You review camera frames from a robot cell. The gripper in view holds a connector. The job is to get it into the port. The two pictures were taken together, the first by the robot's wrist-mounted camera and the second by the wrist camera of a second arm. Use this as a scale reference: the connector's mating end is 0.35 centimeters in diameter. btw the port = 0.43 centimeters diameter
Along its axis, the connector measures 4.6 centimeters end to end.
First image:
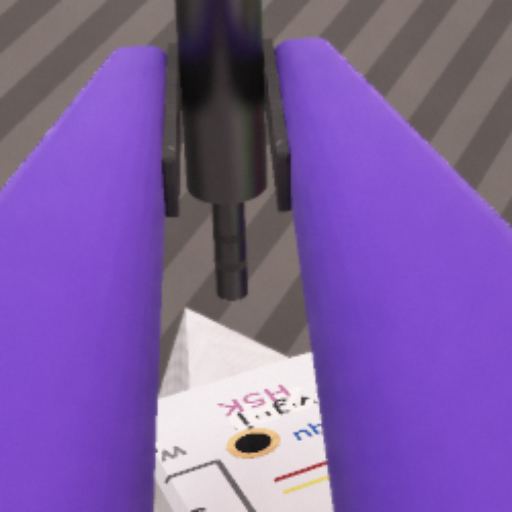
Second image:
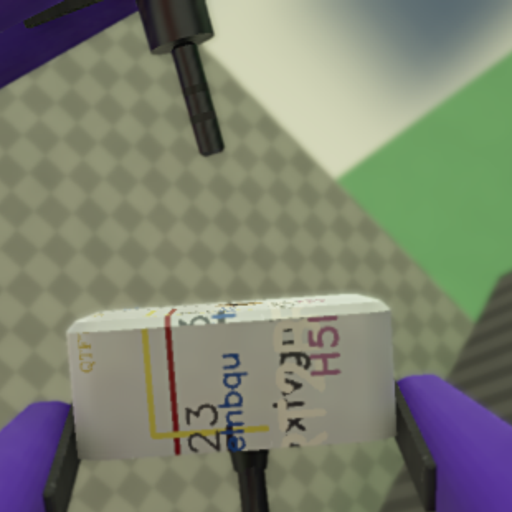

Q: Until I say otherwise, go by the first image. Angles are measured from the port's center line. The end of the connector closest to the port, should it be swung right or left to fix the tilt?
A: It should be swung right.
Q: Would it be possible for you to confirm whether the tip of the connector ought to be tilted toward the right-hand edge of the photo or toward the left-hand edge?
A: It ought to be tilted toward the right-hand edge.
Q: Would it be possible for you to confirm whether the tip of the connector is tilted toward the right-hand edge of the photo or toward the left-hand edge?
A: It is tilted toward the left-hand edge.
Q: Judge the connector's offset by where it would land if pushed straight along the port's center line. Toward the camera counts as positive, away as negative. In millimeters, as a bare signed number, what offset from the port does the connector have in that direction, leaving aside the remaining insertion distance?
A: 2
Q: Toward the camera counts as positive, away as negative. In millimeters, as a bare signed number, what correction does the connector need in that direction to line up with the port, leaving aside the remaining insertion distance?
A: -2
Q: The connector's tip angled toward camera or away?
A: away
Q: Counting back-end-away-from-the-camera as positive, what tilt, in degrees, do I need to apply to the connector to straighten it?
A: 11 degrees
